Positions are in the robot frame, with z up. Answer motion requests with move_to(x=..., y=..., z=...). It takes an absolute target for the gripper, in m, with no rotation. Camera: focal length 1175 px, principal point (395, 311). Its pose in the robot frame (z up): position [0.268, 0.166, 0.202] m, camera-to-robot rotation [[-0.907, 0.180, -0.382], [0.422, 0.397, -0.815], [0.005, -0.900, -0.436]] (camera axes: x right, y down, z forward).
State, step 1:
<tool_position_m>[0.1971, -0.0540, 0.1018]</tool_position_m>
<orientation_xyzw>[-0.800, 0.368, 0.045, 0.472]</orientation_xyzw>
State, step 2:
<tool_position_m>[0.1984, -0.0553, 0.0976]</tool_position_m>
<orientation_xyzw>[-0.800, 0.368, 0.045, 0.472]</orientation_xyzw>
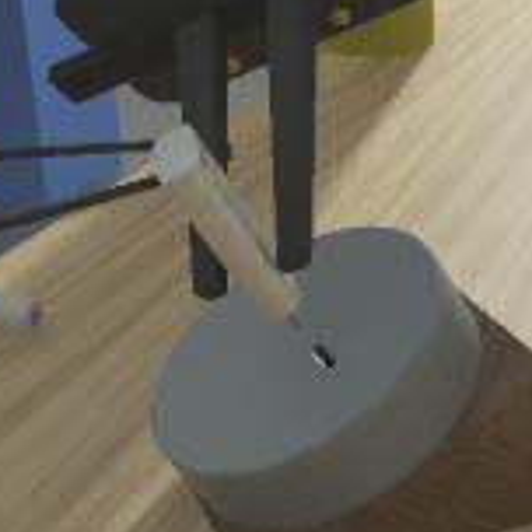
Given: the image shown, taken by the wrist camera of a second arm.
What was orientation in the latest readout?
[-0.800, 0.368, 0.045, 0.472]

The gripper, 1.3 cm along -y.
move_to(x=0.1984, y=-0.0683, z=0.0976)

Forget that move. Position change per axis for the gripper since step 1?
[0.0013, -0.0013, -0.0042]
